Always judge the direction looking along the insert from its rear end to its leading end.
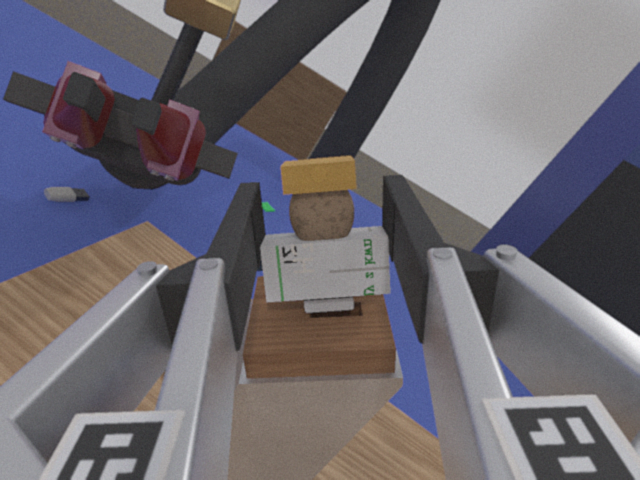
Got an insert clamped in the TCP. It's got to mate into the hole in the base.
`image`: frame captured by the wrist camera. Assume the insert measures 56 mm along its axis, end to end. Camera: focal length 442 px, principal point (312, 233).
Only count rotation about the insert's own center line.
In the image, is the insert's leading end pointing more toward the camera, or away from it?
away
